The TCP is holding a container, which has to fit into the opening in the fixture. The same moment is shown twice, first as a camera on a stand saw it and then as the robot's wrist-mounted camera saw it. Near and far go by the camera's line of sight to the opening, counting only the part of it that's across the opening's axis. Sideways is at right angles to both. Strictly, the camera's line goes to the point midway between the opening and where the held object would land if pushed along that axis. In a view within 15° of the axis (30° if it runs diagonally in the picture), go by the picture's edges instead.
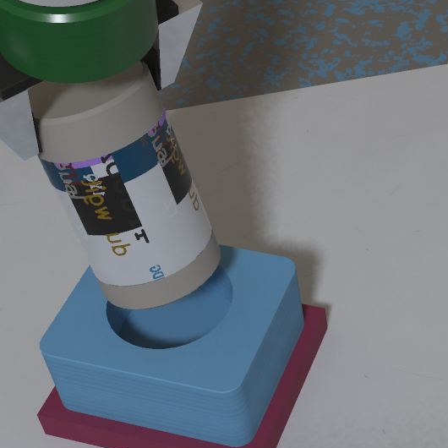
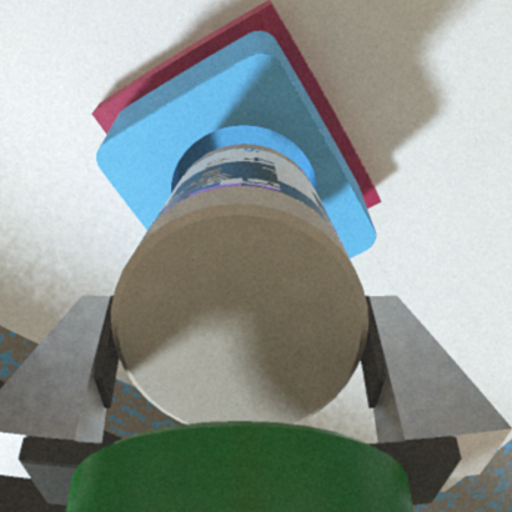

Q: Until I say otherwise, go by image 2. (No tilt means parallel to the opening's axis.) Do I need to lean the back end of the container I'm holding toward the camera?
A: No.
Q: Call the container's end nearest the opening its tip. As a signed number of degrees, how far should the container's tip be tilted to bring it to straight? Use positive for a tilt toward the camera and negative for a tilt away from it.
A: +15°
